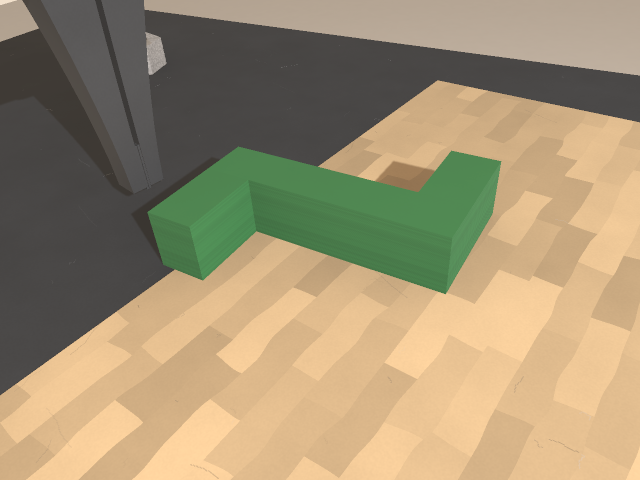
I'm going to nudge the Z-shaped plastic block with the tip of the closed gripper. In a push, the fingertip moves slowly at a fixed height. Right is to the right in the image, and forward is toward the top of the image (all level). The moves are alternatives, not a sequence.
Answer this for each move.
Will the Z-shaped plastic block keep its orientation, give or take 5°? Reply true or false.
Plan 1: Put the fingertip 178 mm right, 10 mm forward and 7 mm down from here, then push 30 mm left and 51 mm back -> false
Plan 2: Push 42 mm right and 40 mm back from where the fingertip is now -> false
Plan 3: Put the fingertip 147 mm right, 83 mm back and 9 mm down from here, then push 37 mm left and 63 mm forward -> false
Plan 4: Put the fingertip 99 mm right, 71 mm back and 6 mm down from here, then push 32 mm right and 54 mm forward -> false
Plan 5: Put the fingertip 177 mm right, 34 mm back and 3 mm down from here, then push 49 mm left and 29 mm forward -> false
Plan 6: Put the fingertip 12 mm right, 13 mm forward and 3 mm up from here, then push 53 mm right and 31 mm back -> true
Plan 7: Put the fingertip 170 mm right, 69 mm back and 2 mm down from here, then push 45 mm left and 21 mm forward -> true
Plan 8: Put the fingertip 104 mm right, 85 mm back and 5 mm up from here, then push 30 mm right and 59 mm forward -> false
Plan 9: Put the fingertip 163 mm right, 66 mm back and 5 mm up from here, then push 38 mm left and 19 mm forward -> true
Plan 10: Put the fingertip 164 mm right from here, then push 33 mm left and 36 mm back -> false
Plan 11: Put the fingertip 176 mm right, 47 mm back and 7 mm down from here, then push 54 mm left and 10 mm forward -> true
